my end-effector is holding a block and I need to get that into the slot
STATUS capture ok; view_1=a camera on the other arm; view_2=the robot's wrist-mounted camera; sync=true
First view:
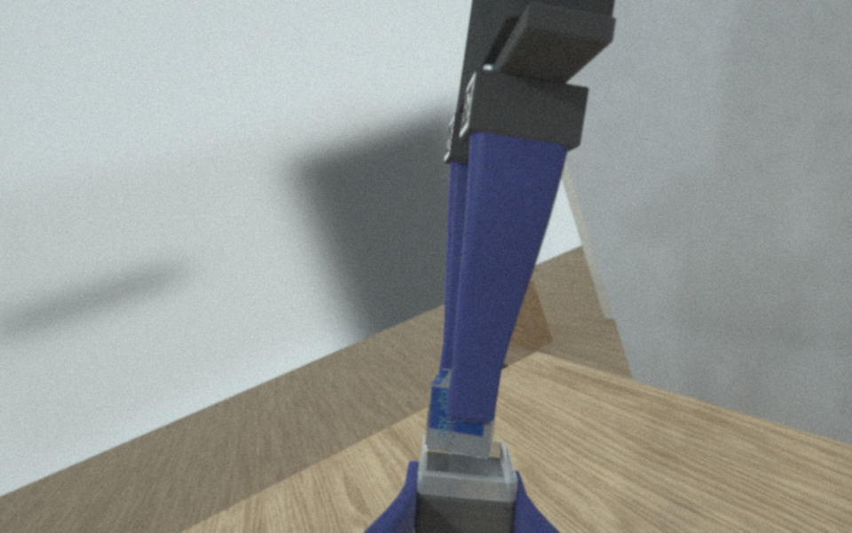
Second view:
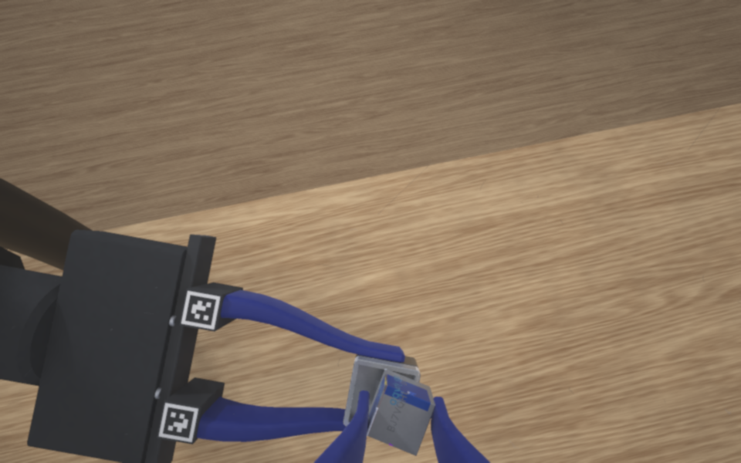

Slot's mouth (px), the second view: (381, 398)
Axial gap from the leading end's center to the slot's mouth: 1.7 mm
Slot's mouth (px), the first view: (466, 455)
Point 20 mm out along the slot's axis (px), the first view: (470, 398)
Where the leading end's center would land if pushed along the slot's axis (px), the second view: (398, 398)
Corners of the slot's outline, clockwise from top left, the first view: (429, 435), (500, 442), (510, 478), (425, 470)
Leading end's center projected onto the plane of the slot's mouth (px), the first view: (460, 445)
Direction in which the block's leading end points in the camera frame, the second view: [0.03, 0.04, 1.00]
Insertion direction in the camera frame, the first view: [-0.07, 1.00, 0.05]
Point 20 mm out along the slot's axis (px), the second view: (382, 416)
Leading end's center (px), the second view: (398, 399)

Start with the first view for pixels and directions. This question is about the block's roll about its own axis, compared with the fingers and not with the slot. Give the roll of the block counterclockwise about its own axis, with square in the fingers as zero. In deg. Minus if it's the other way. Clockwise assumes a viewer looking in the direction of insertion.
-17.4
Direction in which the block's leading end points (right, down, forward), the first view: [-0.07, 1.00, 0.06]

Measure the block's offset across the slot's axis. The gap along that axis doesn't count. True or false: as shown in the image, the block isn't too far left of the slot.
False

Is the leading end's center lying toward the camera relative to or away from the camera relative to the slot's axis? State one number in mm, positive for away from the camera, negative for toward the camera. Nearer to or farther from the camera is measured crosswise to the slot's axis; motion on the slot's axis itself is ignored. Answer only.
+7.4
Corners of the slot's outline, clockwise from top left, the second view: (358, 364), (415, 375), (405, 433), (348, 422)
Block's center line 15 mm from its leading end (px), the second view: (400, 413)

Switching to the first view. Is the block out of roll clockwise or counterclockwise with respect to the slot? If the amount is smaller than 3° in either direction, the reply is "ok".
Clockwise

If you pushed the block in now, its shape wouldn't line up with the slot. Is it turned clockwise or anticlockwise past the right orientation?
It's turned clockwise past it.
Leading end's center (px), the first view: (461, 440)
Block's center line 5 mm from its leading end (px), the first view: (462, 427)
